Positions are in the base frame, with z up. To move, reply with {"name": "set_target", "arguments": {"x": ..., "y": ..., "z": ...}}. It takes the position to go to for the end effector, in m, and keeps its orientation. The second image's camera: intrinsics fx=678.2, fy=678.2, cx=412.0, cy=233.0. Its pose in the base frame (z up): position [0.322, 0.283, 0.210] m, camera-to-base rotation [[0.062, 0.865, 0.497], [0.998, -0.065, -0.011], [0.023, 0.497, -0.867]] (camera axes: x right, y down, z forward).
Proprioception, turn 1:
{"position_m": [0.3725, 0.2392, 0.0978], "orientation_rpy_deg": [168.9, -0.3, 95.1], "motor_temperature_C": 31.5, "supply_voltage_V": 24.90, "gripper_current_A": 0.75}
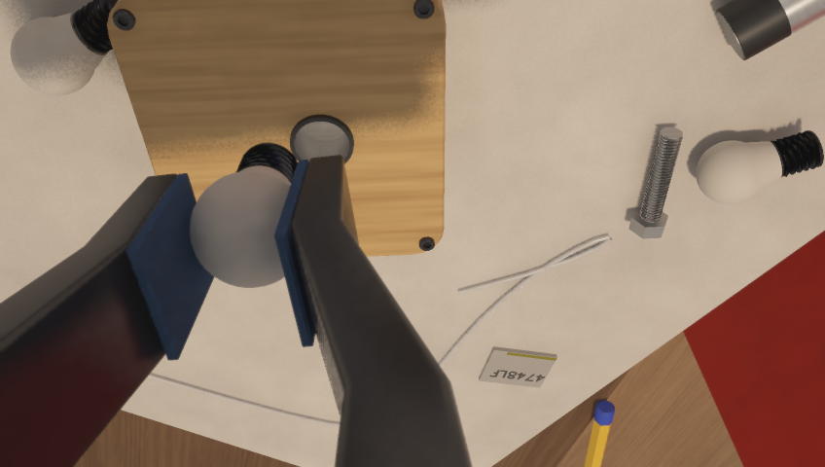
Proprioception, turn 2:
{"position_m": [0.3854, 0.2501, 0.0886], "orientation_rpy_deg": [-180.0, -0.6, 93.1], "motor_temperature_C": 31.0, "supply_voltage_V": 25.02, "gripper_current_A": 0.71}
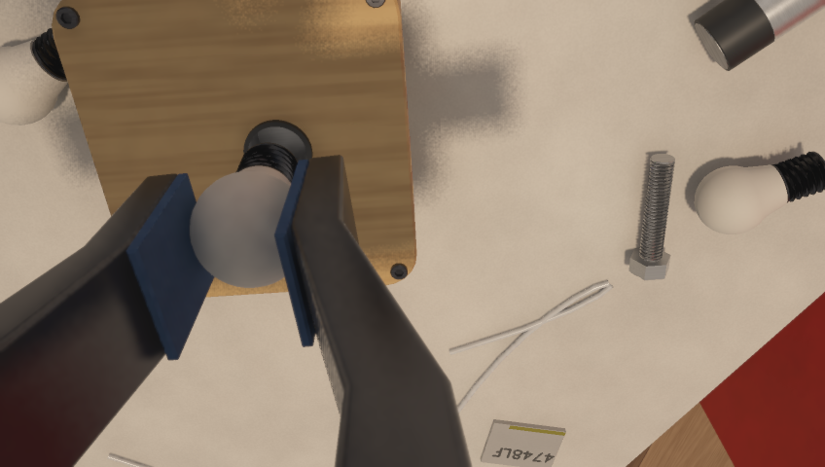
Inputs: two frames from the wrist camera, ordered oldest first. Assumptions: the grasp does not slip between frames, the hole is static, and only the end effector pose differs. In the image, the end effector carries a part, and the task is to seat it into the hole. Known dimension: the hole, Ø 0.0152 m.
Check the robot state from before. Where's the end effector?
[0.3854, 0.2501, 0.0886]

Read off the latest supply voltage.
25.02 V

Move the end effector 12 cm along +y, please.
{"name": "set_target", "arguments": {"x": 0.3854, "y": 0.3701, "z": 0.0886}}

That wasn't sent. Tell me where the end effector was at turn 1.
[0.3725, 0.2392, 0.0978]
